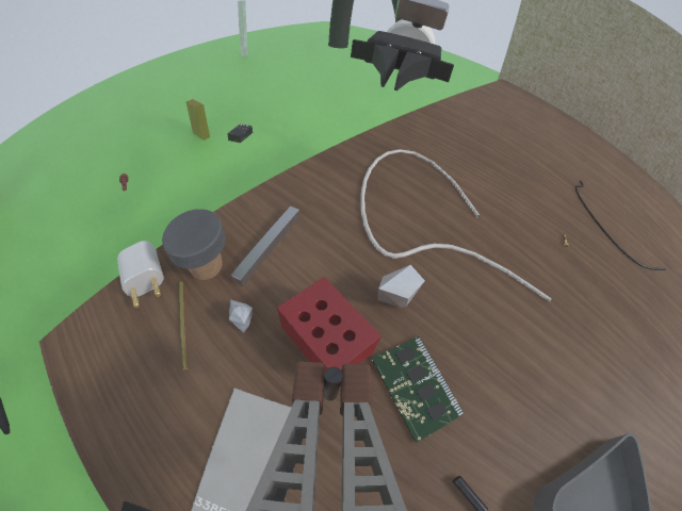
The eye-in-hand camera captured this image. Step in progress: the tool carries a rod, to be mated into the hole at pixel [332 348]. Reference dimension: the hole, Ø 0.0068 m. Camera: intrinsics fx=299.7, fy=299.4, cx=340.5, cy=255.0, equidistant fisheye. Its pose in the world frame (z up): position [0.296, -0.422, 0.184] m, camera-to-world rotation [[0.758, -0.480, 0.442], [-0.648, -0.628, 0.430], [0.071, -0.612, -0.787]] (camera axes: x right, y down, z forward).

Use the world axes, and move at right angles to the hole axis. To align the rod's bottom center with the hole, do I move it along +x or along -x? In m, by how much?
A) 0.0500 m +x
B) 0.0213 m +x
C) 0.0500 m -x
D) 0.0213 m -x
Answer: B

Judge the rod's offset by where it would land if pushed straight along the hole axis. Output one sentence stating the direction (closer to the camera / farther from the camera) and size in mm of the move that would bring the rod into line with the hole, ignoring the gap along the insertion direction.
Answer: Move it 30.8 mm farther from the camera.

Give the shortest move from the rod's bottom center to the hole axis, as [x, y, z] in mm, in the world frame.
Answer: [21.3, 22.4, 0.0]

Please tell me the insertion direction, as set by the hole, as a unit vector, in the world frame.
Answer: [0.00, 0.00, -1.00]

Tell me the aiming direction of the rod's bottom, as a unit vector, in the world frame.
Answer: [0.00, 0.00, -1.00]

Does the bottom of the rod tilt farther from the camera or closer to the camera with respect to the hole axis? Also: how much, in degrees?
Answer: 0 degrees

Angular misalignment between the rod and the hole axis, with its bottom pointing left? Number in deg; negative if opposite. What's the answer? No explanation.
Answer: 0

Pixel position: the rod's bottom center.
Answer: [330, 394]

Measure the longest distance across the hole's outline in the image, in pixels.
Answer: 13 px

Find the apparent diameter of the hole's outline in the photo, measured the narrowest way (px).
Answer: 11 px

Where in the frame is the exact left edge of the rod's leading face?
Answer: [322, 393]

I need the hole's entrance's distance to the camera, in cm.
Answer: 16.5 cm

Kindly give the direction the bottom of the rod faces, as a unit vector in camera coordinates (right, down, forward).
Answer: [-0.07, 0.62, 0.78]

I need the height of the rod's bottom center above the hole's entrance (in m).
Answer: 0.0256 m

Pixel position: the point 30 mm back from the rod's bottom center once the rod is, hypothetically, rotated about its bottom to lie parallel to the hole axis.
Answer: [333, 377]

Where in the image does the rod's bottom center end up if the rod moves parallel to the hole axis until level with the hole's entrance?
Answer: [328, 403]
